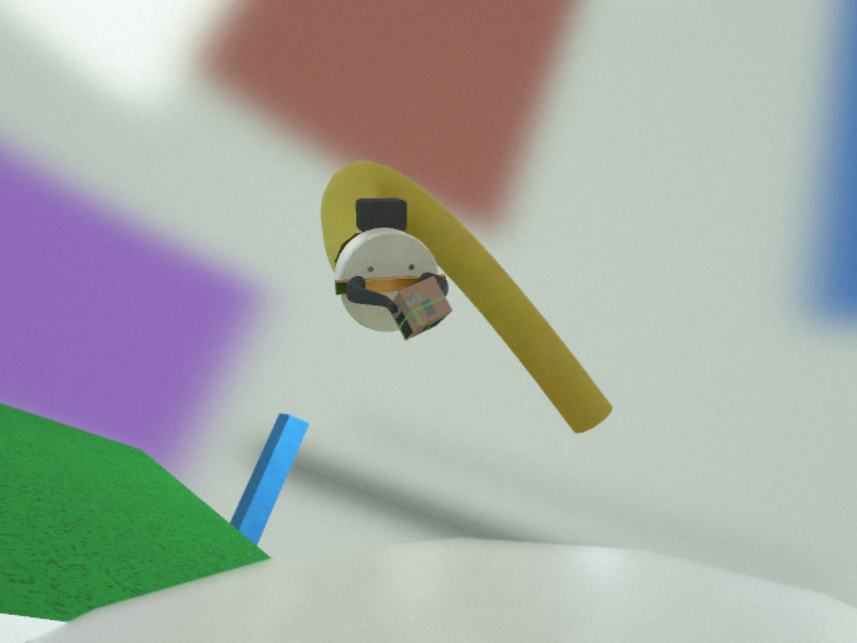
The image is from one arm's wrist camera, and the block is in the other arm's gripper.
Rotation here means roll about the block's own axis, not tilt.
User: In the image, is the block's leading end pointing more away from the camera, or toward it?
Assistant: toward
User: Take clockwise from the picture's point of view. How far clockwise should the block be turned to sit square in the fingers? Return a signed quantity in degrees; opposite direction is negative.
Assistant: 19.5
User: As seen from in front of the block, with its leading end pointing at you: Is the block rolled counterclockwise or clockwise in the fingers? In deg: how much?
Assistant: counterclockwise, 19.5 degrees
